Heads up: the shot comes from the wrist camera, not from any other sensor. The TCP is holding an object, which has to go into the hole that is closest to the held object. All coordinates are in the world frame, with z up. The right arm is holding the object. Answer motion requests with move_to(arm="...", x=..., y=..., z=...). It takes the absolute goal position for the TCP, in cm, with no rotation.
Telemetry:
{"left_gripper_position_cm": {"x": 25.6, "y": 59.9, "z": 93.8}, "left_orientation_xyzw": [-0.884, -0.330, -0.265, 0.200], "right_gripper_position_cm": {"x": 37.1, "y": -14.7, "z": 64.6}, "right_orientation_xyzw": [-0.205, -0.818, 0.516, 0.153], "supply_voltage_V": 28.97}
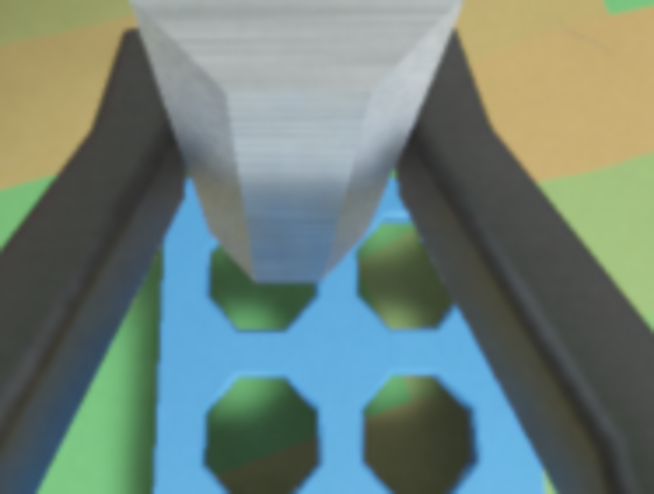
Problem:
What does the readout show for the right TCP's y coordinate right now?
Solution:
-14.7 cm
